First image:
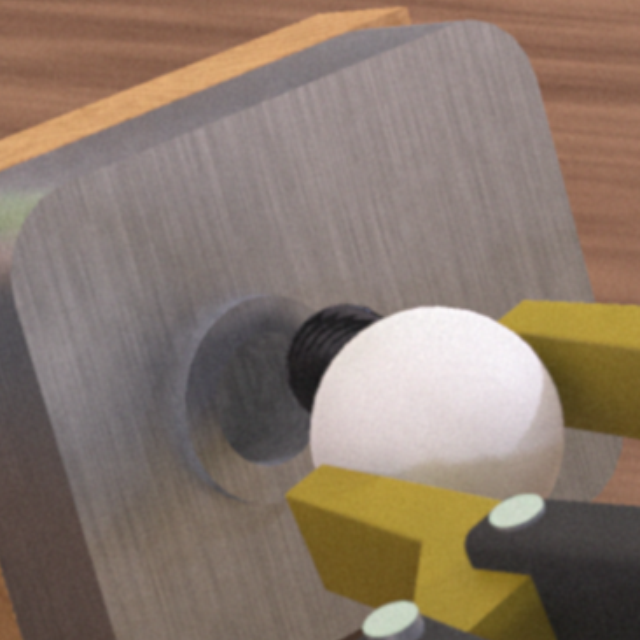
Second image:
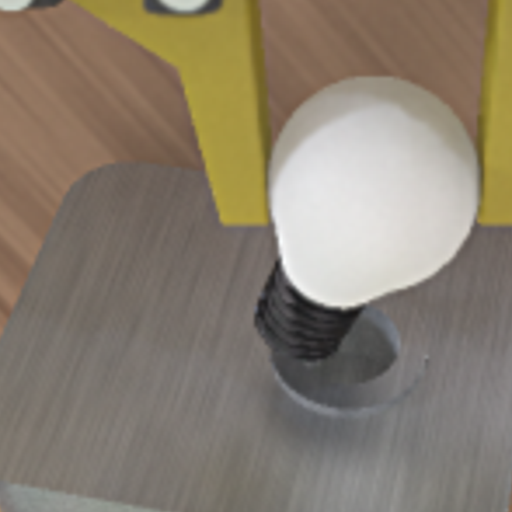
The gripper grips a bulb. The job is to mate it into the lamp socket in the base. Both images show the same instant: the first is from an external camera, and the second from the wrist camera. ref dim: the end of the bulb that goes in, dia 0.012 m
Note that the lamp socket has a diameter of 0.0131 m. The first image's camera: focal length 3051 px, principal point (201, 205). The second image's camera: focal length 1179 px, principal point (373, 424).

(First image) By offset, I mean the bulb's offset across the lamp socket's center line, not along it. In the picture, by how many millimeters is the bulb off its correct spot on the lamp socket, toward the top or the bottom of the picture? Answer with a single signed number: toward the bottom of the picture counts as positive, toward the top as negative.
-4.4 mm
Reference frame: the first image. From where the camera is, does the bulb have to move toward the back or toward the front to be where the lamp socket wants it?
front
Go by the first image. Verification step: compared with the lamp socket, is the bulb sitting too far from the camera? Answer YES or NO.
YES
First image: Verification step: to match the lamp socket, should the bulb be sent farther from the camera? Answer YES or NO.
NO
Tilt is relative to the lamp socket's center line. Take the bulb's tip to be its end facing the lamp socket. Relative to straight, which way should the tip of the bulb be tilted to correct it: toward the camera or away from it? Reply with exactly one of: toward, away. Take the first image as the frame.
toward
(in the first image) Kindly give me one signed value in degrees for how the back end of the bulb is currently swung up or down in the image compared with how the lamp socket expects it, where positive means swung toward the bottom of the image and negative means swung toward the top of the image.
+14°
